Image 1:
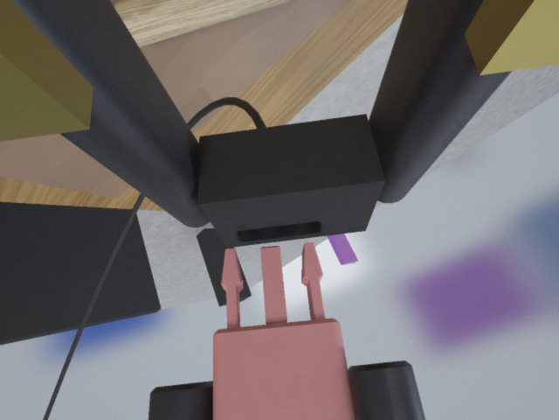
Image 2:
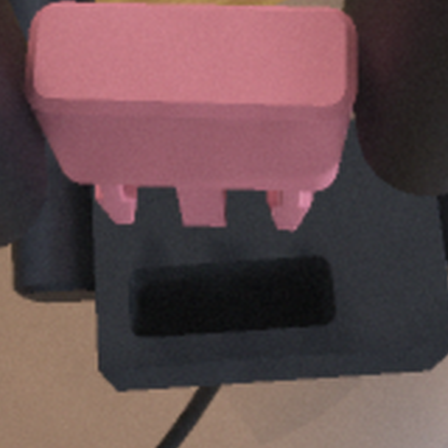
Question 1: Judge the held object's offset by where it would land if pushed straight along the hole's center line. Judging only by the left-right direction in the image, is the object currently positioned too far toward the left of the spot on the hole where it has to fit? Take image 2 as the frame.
Yes

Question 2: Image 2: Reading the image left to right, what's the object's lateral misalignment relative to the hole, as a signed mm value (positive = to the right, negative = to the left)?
-2.7 mm

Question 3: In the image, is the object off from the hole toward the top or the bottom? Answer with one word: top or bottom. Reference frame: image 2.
top

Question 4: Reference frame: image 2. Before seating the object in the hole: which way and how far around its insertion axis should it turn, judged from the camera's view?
counterclockwise 7°

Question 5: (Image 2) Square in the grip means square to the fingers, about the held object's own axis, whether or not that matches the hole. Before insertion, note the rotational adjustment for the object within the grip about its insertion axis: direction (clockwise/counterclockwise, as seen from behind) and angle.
Counterclockwise, 10°
